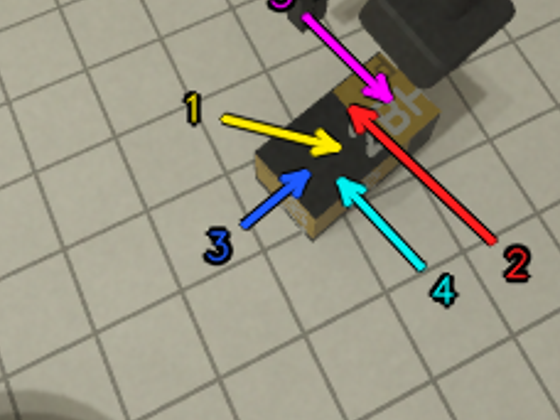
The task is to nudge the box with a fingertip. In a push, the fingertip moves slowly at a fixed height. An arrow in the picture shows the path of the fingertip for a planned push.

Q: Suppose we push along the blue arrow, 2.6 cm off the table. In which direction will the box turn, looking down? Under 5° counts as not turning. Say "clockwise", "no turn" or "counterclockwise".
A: no turn
